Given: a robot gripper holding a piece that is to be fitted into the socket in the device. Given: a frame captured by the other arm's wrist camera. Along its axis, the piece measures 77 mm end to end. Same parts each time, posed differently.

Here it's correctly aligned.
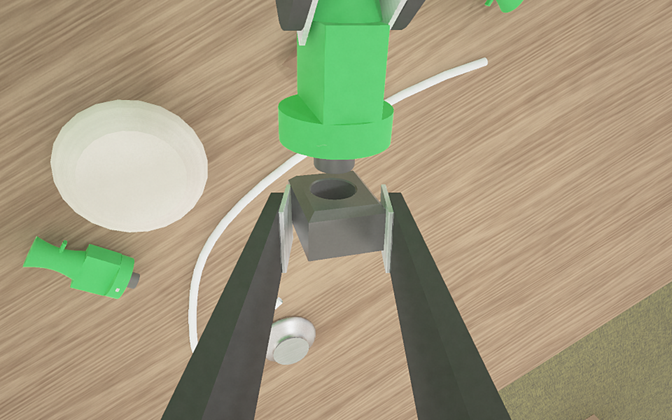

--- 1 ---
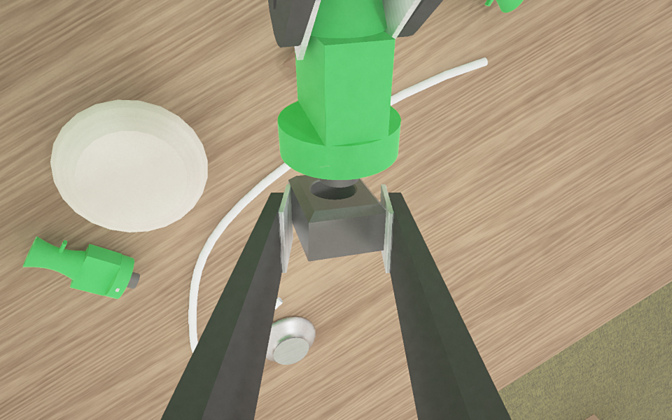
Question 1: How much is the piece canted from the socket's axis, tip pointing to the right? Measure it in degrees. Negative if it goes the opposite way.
+1.9

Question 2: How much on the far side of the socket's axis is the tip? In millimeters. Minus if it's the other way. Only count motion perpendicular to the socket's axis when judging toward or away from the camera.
-7.4
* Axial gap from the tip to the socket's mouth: 7.8 mm

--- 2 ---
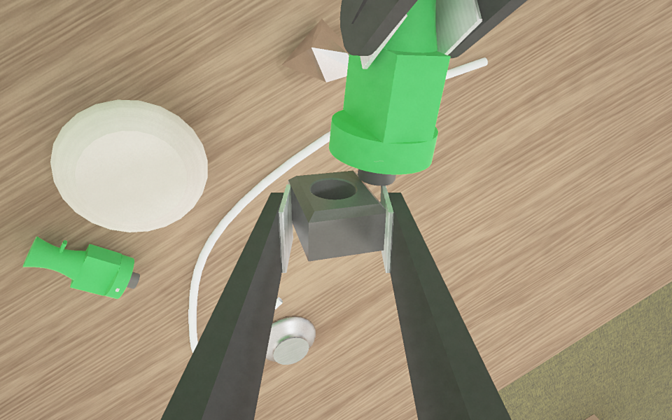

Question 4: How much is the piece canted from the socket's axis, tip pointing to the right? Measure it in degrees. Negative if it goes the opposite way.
-3.7

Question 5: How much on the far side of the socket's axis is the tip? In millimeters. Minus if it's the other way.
+8.7
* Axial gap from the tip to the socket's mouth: 0.5 mm

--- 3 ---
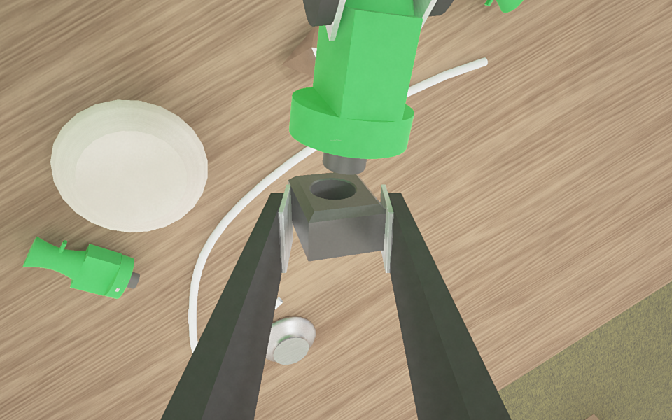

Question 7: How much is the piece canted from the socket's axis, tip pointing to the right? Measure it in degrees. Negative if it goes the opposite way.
-5.7

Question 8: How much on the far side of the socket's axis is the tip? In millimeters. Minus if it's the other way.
-7.9
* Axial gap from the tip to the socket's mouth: 11.4 mm

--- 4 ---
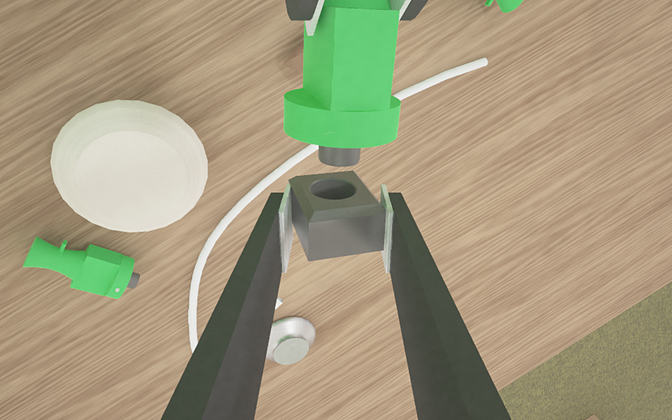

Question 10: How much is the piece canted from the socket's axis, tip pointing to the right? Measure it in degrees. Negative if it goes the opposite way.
-1.0

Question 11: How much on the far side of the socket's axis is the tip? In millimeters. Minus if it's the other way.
-1.5
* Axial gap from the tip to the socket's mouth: 10.6 mm

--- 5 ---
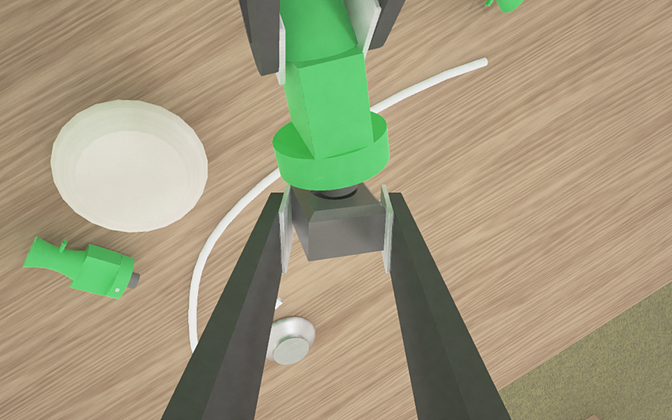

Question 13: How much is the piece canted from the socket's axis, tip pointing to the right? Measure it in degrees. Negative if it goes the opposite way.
+10.4

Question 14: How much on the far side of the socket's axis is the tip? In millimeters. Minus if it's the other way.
-2.2
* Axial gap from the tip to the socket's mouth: 1.9 mm

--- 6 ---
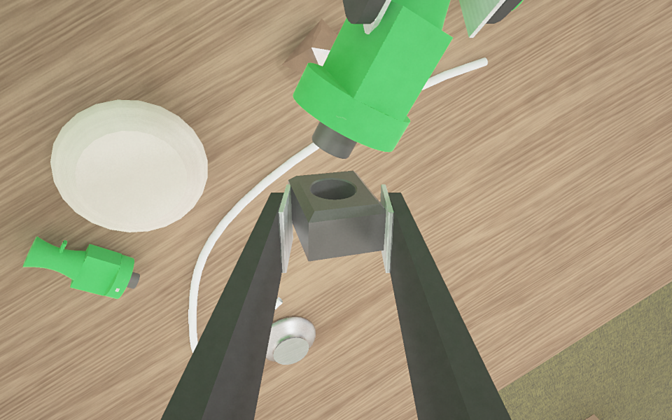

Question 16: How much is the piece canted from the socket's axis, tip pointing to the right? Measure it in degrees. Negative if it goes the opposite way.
-26.0

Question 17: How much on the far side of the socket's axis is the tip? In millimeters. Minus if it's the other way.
-1.1
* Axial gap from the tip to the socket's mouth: 14.2 mm

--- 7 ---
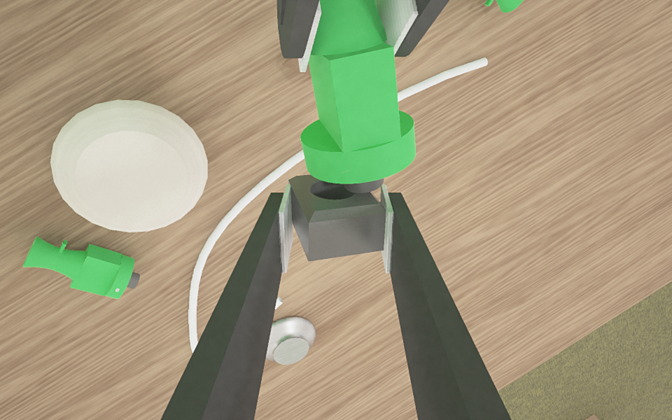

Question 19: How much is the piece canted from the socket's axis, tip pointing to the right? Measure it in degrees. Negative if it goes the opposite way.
+10.6

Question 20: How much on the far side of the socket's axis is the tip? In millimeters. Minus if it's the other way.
-0.2
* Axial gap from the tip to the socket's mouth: 2.3 mm
